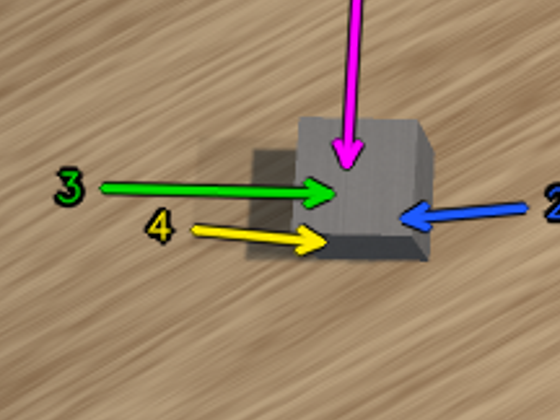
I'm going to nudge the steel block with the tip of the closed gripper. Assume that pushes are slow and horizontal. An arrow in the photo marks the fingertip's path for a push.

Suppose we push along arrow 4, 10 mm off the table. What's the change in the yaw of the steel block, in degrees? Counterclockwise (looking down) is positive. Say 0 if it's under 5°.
43
